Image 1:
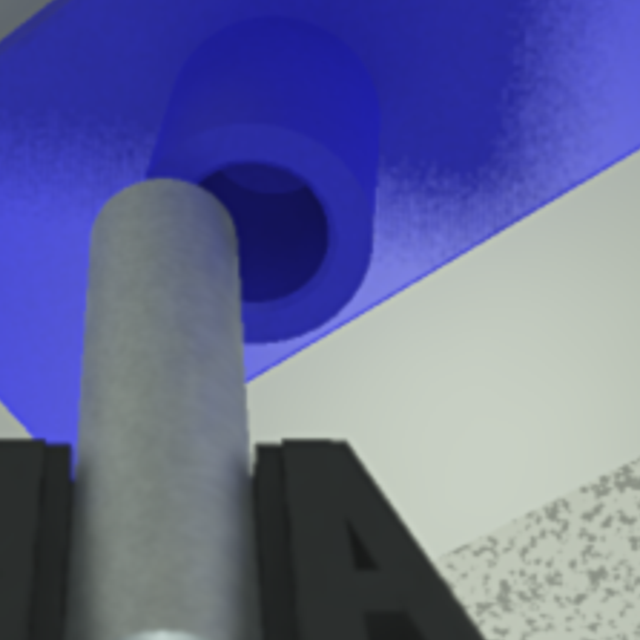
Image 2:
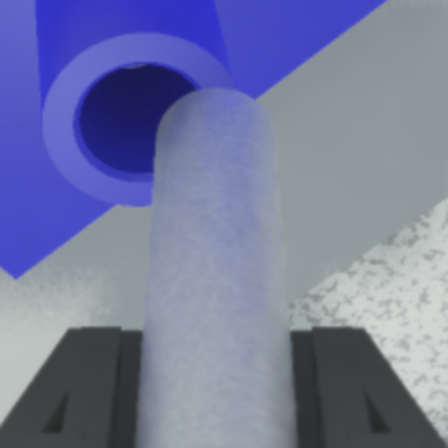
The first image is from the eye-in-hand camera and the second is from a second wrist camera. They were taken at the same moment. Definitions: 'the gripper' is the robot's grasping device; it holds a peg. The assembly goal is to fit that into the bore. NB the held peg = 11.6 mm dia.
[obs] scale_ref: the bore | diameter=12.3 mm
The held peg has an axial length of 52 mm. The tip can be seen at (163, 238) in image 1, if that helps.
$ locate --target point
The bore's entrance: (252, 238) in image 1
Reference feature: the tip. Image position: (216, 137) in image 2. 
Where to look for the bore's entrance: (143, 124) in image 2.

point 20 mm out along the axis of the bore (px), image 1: (228, 368)
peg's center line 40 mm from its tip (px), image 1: (163, 579)
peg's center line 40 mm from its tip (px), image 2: (216, 408)
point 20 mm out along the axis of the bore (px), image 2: (163, 249)
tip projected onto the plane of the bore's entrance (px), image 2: (213, 125)
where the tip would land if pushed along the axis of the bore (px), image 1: (166, 226)
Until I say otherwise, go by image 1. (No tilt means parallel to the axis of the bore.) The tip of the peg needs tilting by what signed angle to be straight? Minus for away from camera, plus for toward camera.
-2.2°
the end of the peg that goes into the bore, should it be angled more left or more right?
right
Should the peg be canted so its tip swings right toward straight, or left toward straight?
Right
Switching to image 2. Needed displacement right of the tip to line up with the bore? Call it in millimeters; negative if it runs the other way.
-7
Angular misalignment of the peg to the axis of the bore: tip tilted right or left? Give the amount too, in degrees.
right, 6.7°
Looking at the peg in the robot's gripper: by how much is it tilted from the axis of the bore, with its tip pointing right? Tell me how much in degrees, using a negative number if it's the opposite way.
6.7
